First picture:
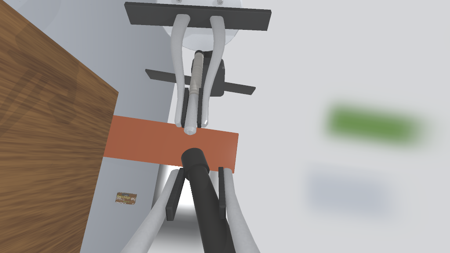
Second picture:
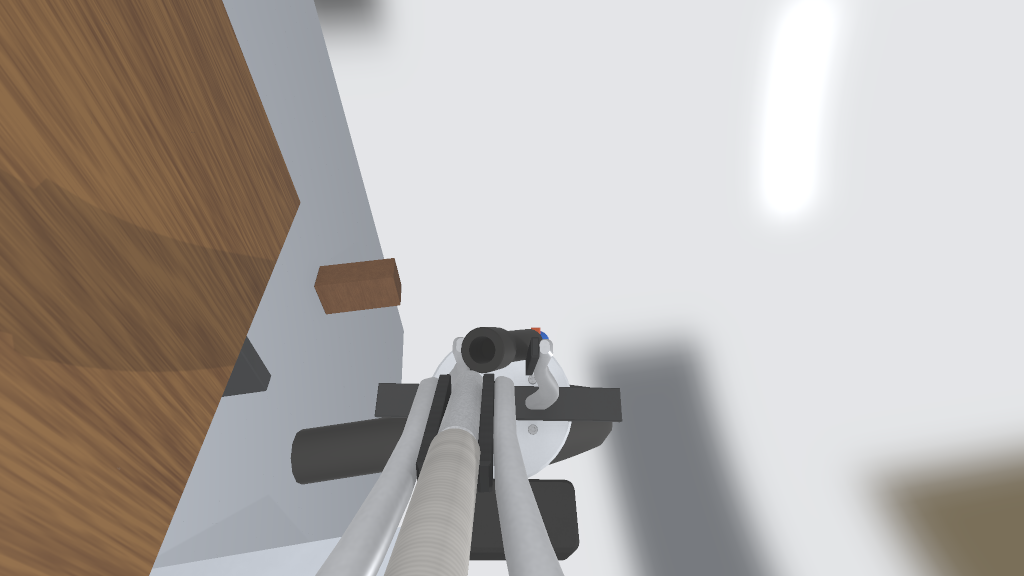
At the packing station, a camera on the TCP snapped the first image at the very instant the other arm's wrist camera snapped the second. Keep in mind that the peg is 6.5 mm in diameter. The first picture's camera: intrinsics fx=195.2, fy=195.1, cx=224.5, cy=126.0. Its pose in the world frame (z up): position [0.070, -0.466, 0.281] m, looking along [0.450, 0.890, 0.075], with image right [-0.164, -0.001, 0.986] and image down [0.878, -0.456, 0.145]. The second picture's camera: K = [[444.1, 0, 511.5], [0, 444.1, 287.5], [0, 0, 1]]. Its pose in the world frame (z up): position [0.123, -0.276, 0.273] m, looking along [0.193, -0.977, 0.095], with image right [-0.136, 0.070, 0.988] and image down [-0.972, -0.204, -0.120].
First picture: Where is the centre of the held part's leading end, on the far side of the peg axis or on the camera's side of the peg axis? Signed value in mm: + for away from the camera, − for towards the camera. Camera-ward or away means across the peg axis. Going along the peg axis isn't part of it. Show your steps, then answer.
The first picture: leading end at (192, 156), peg at (189, 132)
The second picture: leading end at (482, 350), peg at (470, 382)
Let g be the gap along the axis, d the offset away from the first picture's camera, and s the offset to the right in the first picture
s ≈ 2.6 mm
In the first picture it looks 11.5 mm out along the axis: 0.74 g + 0.68 d - 0.01 s = 11.5
In the second picture it looks 8.2 mm out along the axis: 0.32 g + 0.88 d + 0.34 s = 8.2
Solving: g = 11.9 mm, d = 4.0 mm
Answer: +4.0

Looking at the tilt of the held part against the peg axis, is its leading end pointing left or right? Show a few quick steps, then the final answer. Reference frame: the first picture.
Leading end at (192, 156)
30 mm back along its center line: (208, 208)
If it were straight, that would be at (186, 219)
The difference has a component of 20.0 px right
At about 2.62 px/mm, that's 20.0 / 2.62 = 7.6 mm
Its tail end leans asin(7.6 / 30) = 15° that way, so its leading end points left
Answer: left

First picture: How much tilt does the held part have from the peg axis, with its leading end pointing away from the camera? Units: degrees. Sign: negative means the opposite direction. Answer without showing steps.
+14
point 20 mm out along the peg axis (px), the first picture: (185, 165)
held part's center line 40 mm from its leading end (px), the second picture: (521, 344)
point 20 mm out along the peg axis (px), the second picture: (475, 358)
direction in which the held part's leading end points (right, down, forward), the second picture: [-0.27, -0.09, -0.96]
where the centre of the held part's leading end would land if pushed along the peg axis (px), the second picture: (479, 363)
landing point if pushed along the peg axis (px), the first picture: (194, 138)

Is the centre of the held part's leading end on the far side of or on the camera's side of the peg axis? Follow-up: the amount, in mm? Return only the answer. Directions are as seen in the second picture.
camera's side, 4.6 mm

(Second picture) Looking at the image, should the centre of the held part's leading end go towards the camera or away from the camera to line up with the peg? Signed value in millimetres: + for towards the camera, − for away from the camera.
-4.6
